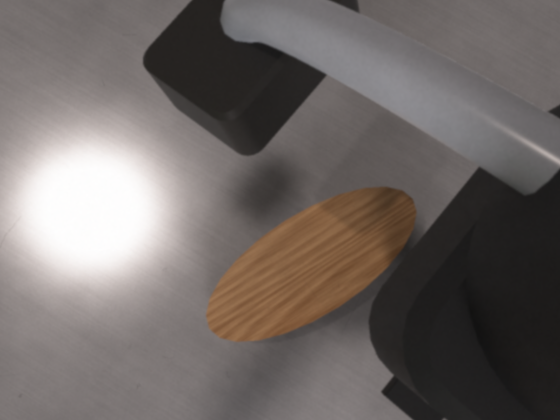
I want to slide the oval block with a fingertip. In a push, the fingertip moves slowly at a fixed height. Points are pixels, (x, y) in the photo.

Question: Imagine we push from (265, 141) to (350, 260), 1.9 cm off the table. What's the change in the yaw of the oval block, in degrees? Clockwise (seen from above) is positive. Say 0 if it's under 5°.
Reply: 39

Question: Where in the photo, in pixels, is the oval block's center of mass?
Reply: (310, 263)

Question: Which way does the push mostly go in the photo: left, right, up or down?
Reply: down
